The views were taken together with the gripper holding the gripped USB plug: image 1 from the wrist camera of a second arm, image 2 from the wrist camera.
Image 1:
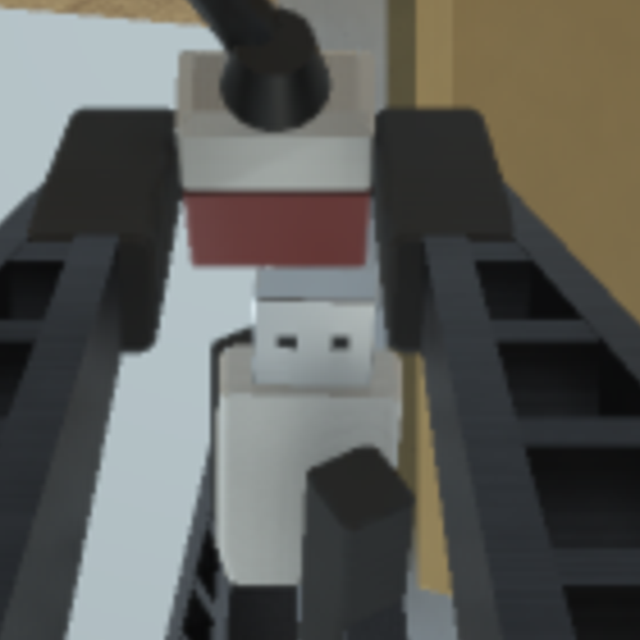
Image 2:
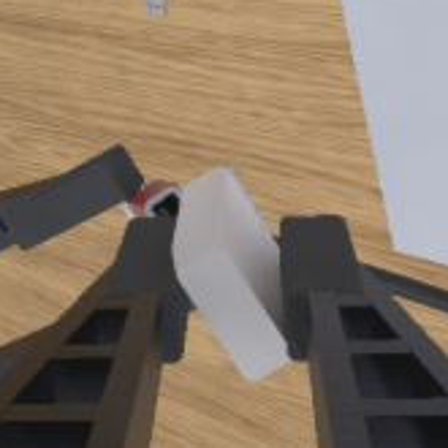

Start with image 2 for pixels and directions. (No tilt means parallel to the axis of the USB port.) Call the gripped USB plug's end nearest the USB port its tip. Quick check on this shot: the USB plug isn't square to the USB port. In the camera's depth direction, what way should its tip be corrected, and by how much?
Toward the camera, 13°
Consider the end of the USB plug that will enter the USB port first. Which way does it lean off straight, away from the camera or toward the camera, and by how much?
Away from the camera, 13°
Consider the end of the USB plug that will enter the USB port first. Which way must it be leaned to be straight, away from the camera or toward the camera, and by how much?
Toward the camera, 13°
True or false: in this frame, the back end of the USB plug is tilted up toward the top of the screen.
False
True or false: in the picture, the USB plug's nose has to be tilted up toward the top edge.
False
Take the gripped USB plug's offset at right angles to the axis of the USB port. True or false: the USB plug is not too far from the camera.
False
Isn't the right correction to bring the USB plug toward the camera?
Yes
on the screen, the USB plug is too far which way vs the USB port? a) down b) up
b
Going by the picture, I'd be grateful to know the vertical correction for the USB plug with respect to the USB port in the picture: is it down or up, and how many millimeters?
Down, 6.4 mm
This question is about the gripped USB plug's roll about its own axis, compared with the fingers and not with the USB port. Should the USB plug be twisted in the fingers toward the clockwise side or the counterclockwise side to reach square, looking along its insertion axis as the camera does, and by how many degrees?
the clockwise side, 31 degrees
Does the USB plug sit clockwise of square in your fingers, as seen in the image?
No
